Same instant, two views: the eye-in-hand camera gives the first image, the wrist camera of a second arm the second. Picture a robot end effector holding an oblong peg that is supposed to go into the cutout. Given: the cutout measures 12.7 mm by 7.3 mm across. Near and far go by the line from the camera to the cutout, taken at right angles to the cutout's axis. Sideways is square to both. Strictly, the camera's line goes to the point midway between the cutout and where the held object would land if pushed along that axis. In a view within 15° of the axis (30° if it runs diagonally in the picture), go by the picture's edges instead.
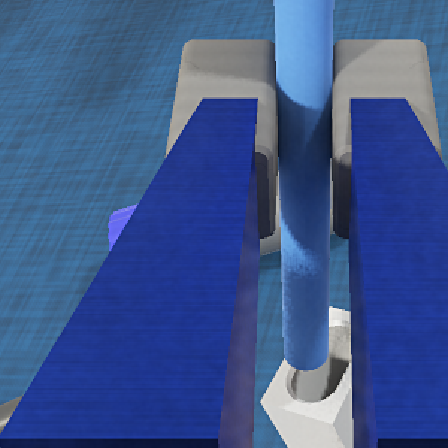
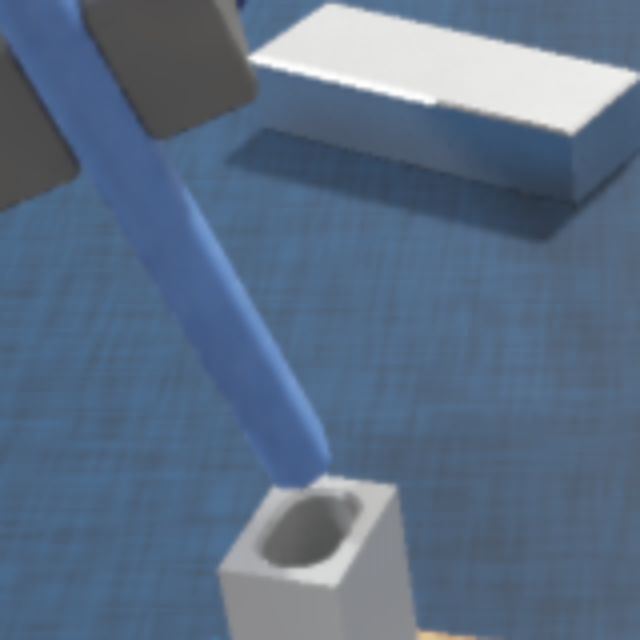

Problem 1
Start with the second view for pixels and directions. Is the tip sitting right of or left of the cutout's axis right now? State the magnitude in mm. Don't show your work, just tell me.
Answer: right, 0.2 mm
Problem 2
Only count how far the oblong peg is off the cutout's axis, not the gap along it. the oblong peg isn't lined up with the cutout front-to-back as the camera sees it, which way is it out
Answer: back, away from the camera
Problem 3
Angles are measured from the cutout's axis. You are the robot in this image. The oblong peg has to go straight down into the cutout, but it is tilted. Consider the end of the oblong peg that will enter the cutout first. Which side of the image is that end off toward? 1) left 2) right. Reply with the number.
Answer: 2
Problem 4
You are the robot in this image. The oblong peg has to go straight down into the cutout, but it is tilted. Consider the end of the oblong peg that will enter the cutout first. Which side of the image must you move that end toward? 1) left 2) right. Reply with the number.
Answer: 1
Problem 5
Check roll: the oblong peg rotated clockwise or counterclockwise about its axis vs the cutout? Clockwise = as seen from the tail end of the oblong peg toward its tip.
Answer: counterclockwise
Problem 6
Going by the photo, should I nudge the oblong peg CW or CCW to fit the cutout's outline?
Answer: Nudge it 28° CW.
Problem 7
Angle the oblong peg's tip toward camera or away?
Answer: toward
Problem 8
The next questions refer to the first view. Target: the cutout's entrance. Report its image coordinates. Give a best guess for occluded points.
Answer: (323, 360)
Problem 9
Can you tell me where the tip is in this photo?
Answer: (306, 338)
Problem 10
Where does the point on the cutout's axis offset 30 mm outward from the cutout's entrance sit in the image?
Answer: (249, 219)
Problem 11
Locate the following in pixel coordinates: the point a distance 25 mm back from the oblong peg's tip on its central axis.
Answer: (305, 207)
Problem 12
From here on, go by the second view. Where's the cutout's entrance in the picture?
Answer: (309, 526)
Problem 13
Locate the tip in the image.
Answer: (300, 458)
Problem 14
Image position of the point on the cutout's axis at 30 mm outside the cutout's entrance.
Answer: (262, 244)
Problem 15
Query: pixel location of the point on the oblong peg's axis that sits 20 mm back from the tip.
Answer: (201, 288)
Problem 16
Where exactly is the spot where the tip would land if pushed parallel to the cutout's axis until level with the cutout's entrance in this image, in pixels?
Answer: (310, 519)
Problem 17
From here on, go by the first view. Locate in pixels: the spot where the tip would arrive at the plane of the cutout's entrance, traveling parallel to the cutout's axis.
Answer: (321, 368)
